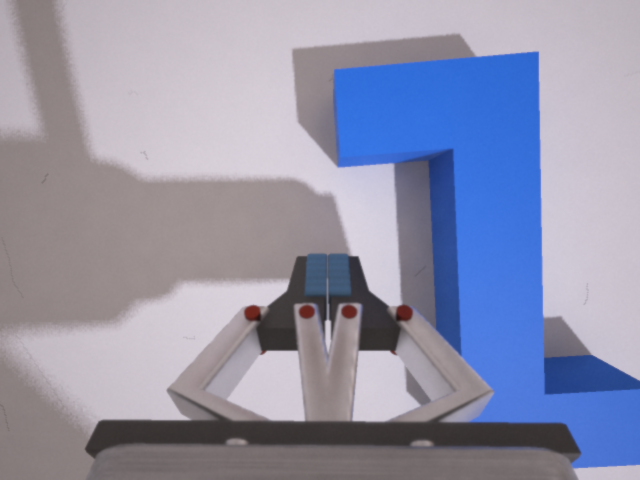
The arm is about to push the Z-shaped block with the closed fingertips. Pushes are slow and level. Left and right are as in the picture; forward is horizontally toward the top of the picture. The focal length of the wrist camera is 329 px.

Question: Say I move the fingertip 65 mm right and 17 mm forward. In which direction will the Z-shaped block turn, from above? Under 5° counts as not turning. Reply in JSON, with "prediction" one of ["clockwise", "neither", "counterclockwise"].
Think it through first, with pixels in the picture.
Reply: The push goes from (327, 267) to (518, 218).
In the picture, it goes mostly right.
The center of mass is at (481, 268). Projected to the push's height, it's at (490, 271).
The push's line passes above the center of mass.
Pushing right, above the center of mass, turns it clockwise.
Answer: {"prediction": "clockwise"}
